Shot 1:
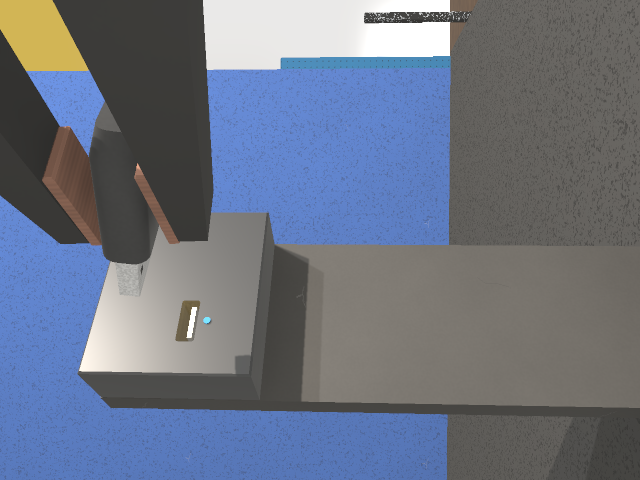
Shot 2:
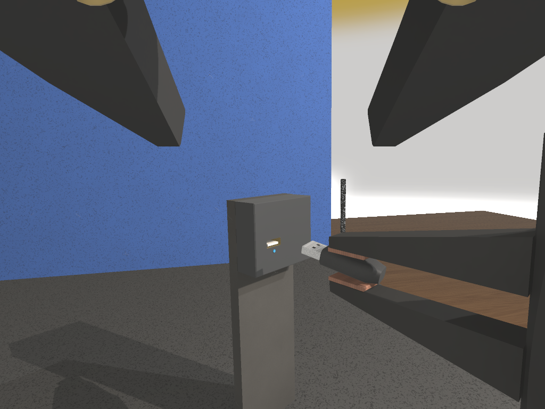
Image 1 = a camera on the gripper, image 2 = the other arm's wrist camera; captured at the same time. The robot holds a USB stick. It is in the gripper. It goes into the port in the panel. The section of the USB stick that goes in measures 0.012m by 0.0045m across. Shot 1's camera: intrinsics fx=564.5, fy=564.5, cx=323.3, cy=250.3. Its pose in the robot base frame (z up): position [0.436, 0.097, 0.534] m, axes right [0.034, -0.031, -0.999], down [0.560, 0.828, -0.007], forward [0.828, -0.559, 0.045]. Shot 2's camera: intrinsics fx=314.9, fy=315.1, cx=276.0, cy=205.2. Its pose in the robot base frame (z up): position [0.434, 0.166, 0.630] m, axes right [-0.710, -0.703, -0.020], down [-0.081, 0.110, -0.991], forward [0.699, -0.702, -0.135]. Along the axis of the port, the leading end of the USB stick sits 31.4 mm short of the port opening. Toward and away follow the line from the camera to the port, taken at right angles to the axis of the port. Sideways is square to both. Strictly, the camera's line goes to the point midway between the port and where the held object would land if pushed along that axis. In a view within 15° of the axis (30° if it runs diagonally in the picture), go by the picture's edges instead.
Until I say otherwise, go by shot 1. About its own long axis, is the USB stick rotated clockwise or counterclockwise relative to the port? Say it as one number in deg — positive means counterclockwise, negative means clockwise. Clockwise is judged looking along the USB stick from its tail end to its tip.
1.8
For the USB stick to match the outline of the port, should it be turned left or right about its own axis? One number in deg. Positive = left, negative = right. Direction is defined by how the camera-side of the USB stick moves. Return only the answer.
1.8
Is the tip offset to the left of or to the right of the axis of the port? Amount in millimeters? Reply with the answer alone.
6 mm left
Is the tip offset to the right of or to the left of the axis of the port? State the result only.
Left
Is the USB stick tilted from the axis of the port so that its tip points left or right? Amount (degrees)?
15.6 degrees left
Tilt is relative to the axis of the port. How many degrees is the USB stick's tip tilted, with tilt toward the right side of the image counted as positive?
-15.6°
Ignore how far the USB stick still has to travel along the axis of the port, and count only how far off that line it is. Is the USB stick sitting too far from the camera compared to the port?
No
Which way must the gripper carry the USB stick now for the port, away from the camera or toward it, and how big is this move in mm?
Away from the camera, 2 mm.
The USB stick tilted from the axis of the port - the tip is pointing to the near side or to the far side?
Near side
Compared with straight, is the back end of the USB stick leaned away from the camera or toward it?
Away from the camera
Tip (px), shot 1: (135, 276)
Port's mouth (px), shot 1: (188, 320)
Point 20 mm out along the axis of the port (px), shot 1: (169, 283)
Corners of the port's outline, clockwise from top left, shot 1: (182, 300), (200, 300), (193, 341), (174, 341)
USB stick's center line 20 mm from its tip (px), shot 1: (129, 212)
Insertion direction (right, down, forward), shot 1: [0.03, 0.56, 0.83]
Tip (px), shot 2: (306, 246)
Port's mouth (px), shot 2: (273, 242)
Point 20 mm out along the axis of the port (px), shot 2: (297, 248)
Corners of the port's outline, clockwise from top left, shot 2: (266, 240), (280, 237), (280, 244), (266, 248)
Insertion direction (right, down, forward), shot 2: [-0.71, -0.08, 0.70]
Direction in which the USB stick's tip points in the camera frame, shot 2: [-0.81, -0.26, 0.52]
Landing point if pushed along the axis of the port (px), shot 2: (268, 238)
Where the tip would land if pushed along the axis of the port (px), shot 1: (170, 335)
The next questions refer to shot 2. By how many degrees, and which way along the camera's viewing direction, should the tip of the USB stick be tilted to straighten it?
13.9° away from the camera
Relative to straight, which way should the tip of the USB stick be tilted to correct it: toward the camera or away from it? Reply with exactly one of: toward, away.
away
